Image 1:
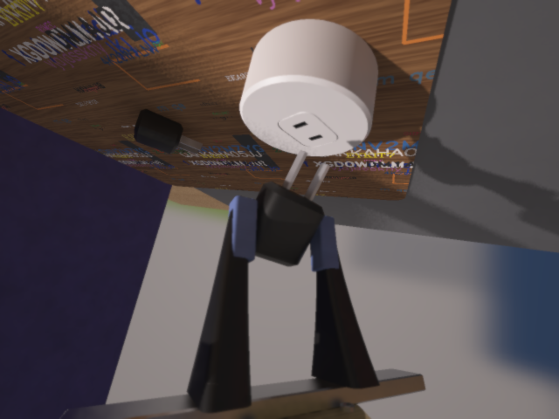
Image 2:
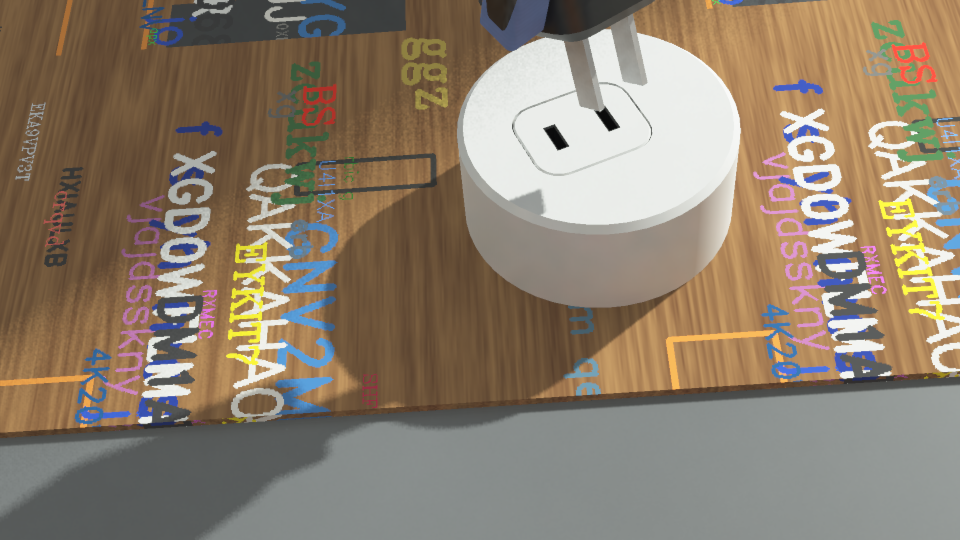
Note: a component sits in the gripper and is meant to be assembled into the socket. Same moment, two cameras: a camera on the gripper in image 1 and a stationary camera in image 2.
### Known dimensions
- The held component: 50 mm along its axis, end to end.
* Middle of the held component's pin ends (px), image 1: [315, 157]
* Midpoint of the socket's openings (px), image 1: [308, 131]
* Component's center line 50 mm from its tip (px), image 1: [266, 253]
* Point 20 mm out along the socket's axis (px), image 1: [301, 168]
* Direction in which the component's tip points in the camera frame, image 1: [0.45, -0.88, -0.13]
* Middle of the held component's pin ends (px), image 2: [614, 95]
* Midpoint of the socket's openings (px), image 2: [581, 127]
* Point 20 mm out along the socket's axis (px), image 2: [580, 62]
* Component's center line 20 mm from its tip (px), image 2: [593, 7]
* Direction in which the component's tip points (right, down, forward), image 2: [0.25, 0.85, 0.47]
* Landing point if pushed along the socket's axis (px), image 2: [613, 153]
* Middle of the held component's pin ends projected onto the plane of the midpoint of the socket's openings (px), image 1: [321, 123]

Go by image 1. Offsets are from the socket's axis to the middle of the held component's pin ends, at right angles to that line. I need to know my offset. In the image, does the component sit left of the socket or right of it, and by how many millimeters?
Right of it, 5.5 mm

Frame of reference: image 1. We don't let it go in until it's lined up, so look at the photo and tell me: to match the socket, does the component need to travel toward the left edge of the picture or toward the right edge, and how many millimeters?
Toward the left edge, 5.5 mm

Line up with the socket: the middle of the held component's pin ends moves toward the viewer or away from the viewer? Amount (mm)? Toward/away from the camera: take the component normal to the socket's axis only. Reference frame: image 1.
Away, 8.9 mm

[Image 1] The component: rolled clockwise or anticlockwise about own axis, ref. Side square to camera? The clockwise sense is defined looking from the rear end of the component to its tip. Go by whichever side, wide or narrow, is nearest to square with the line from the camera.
Clockwise

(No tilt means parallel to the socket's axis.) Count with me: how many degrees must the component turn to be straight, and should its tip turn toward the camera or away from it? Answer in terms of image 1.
19 degrees, away from the camera.

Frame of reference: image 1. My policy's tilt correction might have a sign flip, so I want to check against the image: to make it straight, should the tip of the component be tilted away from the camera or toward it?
The tip should be tilted away from the camera.

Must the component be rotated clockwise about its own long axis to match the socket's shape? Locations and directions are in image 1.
Yes
